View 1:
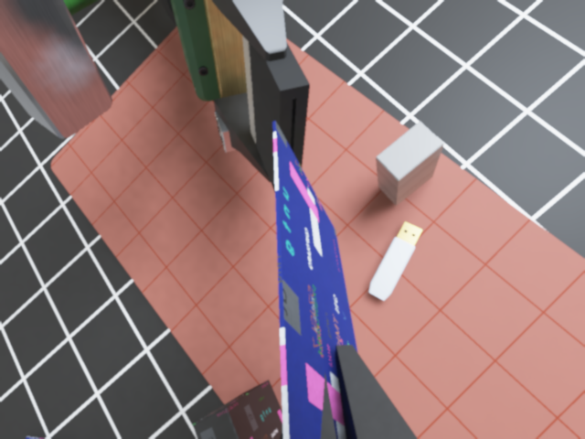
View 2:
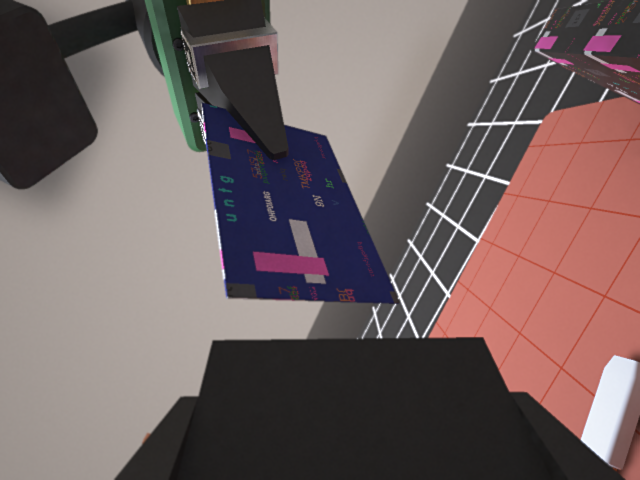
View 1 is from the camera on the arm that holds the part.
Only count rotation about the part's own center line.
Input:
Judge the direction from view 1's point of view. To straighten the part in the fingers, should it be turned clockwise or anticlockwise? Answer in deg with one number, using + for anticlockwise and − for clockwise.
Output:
-23
